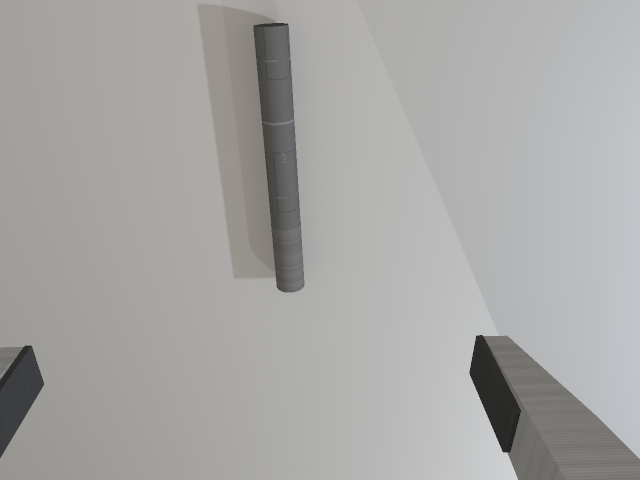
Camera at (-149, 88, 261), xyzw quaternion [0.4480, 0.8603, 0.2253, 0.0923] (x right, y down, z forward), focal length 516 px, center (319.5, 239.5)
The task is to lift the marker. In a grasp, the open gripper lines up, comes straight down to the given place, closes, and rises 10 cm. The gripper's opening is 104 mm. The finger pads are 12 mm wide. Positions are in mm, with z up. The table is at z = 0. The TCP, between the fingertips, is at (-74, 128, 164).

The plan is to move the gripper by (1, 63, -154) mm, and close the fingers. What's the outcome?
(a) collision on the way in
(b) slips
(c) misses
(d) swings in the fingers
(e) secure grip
a

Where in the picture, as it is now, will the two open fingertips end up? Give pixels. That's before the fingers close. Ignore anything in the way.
(277, 219) and (468, 216)

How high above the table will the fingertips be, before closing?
9 mm
